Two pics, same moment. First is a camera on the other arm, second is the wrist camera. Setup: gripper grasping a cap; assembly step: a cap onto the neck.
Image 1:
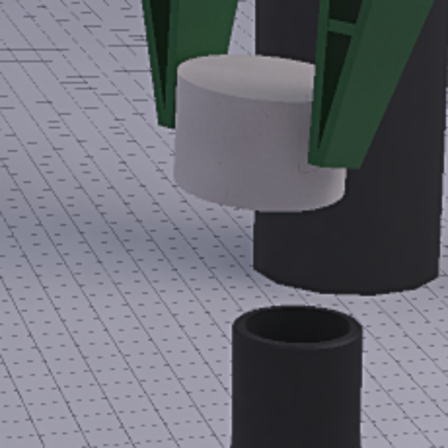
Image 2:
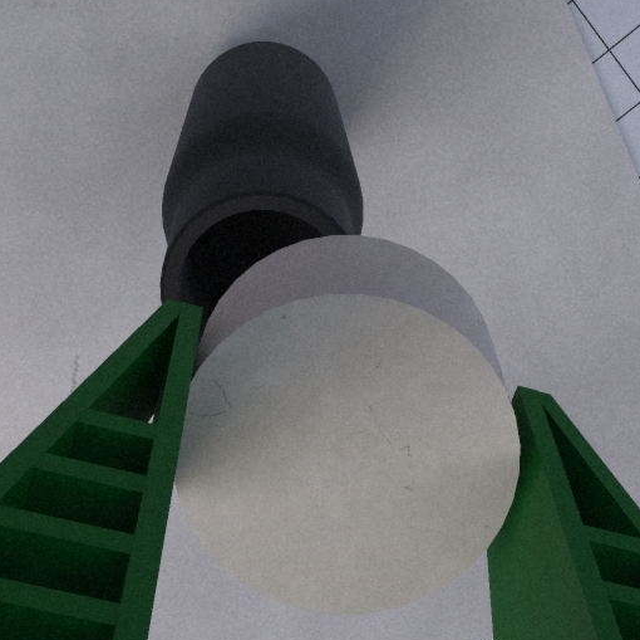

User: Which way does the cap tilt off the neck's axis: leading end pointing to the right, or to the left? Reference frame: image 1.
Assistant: Left
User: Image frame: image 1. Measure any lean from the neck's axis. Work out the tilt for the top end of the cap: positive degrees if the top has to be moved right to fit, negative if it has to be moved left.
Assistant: -2.6°
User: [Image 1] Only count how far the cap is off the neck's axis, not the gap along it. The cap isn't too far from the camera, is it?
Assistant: Yes, it is.
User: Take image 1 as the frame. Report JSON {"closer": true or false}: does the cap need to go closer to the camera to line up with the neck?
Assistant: {"closer": true}
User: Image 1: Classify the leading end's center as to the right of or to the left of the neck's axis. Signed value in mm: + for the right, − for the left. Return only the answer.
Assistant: -6.4
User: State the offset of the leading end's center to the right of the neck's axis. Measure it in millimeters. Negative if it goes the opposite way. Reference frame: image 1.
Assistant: -6.4
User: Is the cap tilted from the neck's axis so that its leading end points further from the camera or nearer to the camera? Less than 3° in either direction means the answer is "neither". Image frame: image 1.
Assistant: neither
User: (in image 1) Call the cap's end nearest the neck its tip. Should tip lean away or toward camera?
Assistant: toward
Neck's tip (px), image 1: [298, 325]
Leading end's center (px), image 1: [259, 185]
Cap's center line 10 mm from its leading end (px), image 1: [263, 125]
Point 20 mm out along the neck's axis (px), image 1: [299, 209]
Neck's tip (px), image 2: [262, 291]
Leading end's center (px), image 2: [346, 380]
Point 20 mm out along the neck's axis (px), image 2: [261, 356]
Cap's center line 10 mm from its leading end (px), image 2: [346, 422]
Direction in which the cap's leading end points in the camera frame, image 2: [0.00, -0.33, 0.95]
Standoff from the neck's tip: 22.6 mm
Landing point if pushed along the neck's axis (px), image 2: [334, 303]
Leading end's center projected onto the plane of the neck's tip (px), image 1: [259, 315]
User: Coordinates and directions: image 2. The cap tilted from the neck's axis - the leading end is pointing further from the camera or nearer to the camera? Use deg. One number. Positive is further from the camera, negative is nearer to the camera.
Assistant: 0.9
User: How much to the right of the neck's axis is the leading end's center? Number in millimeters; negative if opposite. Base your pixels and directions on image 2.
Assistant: 7.5
